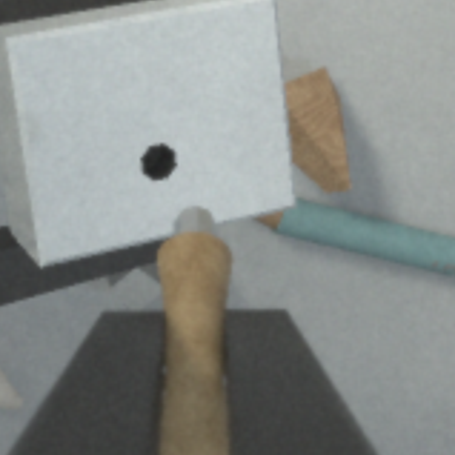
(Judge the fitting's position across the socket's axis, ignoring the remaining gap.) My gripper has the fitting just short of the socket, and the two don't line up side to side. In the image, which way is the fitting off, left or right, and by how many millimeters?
Left, 4 mm
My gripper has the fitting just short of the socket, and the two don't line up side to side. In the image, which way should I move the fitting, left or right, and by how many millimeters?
Right, 4 mm
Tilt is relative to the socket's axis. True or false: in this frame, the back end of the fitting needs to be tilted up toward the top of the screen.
True
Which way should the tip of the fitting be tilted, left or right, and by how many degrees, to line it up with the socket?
Left, 18.5 degrees
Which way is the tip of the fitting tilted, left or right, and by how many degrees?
Right, 18.5 degrees
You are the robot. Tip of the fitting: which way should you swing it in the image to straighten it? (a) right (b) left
b
